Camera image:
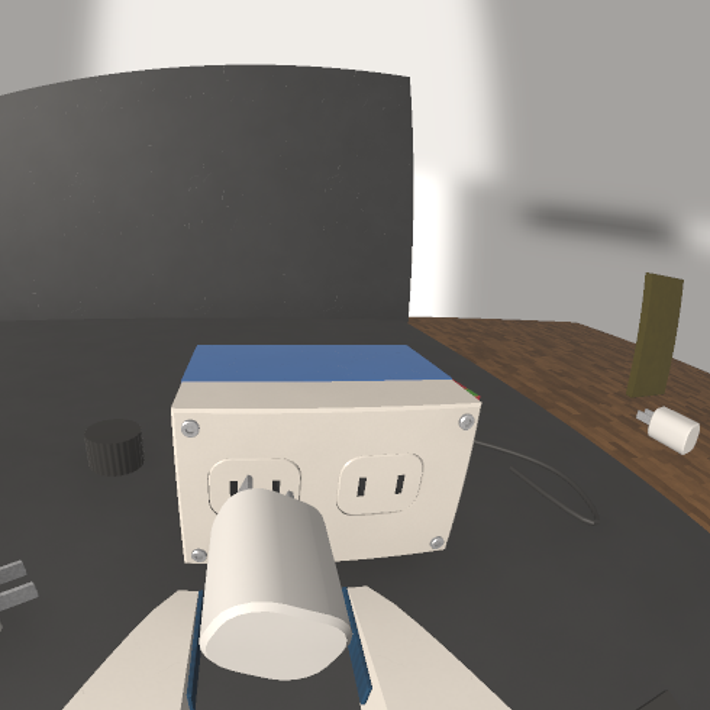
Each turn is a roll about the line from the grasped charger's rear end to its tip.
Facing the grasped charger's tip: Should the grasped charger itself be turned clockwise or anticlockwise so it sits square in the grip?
Clockwise
